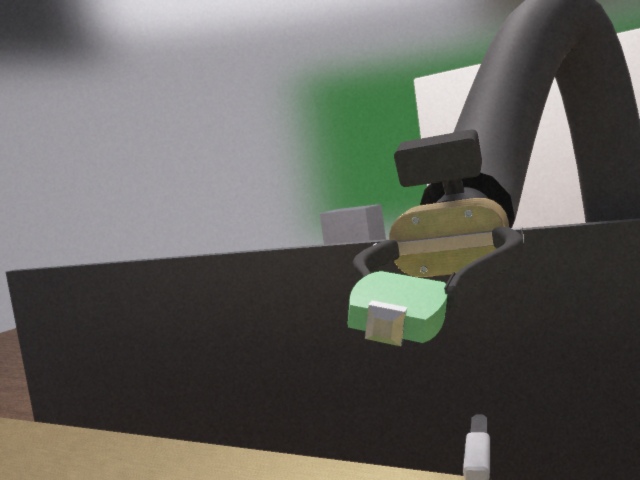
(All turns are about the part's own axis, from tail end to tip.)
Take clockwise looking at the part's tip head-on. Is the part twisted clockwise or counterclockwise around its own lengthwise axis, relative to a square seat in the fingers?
clockwise
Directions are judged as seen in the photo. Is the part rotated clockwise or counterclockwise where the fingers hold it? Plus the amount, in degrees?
16 degrees clockwise
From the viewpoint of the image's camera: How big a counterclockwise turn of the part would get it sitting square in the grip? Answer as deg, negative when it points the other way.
16
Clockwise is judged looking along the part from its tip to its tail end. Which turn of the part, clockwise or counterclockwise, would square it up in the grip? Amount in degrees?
16 degrees counterclockwise
